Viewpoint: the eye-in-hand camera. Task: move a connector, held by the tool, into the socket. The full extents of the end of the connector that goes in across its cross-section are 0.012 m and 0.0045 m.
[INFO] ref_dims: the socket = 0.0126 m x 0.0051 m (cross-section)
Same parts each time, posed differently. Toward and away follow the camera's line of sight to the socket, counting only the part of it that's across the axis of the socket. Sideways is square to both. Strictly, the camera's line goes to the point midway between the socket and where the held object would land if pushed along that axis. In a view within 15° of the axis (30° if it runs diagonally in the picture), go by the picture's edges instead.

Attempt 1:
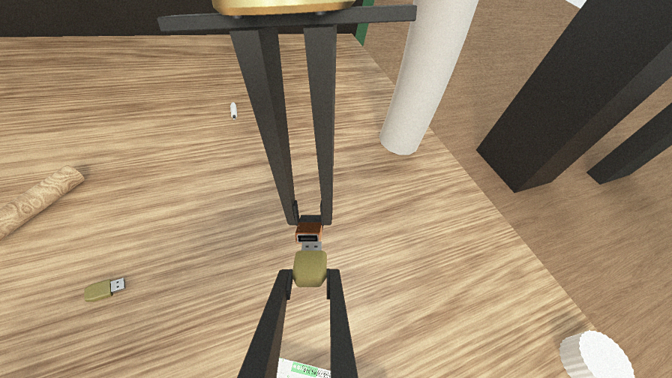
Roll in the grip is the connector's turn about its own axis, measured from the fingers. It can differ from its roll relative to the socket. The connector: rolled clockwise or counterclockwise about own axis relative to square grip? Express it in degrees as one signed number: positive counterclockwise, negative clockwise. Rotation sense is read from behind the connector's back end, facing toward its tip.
0

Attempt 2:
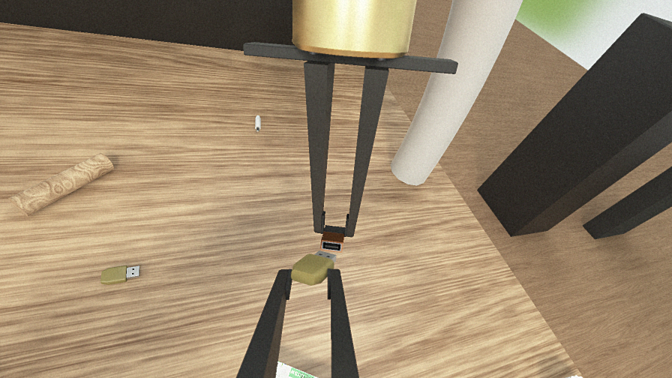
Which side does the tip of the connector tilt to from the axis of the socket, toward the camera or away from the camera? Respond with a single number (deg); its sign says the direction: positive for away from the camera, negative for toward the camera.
+8
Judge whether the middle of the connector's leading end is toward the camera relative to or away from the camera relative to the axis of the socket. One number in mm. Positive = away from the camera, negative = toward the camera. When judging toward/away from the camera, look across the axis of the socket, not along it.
-7.3
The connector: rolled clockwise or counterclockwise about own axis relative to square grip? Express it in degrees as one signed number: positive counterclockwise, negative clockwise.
-7

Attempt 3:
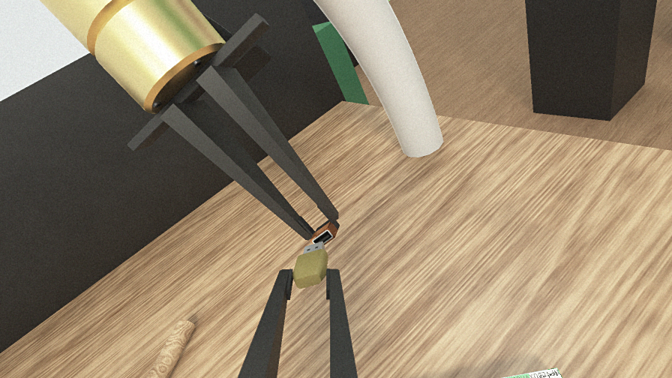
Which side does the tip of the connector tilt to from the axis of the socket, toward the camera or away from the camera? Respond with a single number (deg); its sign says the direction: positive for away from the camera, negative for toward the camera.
-5
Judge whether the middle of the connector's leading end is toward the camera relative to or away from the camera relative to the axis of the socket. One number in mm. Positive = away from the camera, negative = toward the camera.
+1.6
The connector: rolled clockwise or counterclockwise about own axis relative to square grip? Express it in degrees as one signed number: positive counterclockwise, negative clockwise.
+20
